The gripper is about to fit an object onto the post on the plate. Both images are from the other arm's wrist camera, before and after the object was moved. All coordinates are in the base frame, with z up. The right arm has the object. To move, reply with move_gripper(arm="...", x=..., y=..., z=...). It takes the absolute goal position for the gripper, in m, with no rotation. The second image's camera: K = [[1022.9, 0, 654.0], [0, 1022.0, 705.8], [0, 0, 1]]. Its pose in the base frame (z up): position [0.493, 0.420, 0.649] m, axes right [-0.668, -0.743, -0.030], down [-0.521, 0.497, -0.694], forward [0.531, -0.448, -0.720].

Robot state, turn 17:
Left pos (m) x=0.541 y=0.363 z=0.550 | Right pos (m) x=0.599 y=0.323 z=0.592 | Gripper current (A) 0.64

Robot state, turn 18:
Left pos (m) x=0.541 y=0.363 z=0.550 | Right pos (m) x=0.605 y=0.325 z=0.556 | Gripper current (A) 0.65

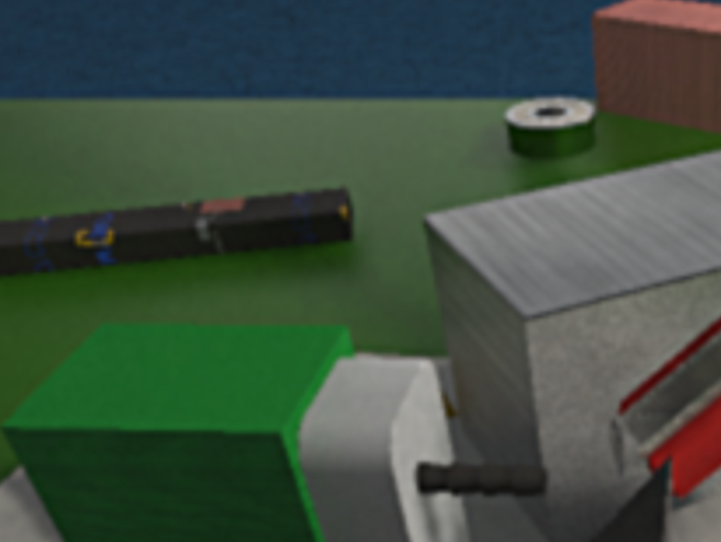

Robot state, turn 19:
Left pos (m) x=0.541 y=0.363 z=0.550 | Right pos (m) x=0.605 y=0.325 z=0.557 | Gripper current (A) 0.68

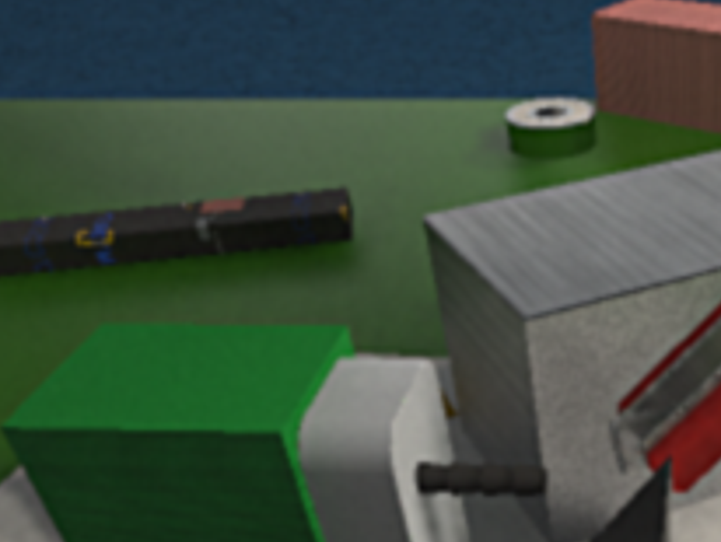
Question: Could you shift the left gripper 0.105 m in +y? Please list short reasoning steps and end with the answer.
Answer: Now at x=0.541 y=0.363 z=0.550
Move by x=0.000 y=0.105 z=0.000
x: 0.541 + 0.000 = 0.541
y: 0.363 + 0.105 = 0.468
z: 0.550 + 0.000 = 0.550
=> move_gripper(arm="left", x=0.541, y=0.468, z=0.550)
